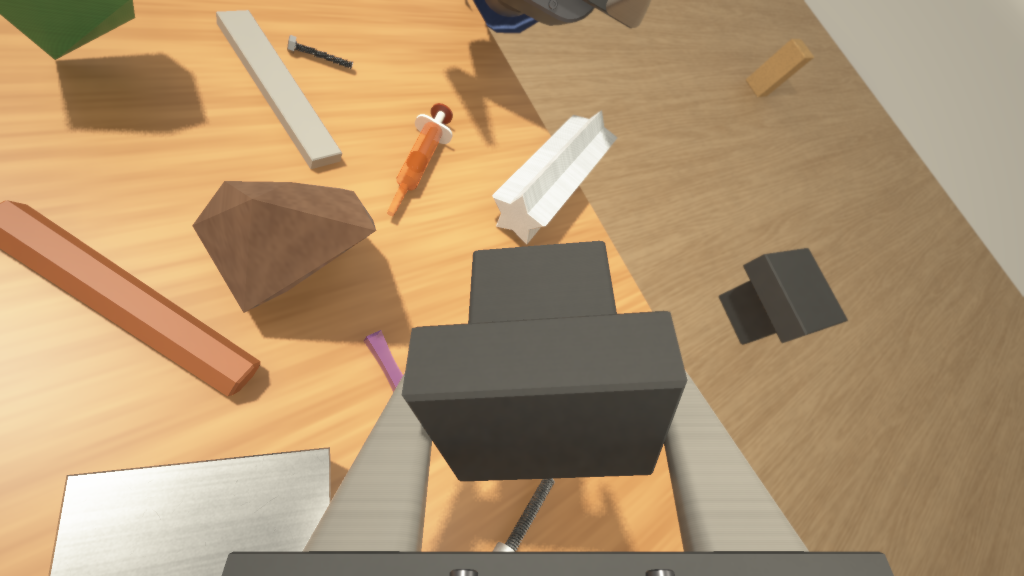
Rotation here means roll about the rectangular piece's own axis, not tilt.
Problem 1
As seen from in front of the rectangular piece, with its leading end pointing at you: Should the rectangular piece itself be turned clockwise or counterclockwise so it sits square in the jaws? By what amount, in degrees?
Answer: Counterclockwise, 7°
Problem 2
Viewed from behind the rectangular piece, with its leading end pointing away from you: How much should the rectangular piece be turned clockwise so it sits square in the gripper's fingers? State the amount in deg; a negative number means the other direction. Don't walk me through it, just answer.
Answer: 7
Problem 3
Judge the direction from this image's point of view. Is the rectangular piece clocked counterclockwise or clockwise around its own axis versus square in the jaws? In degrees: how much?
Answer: Counterclockwise, 7°
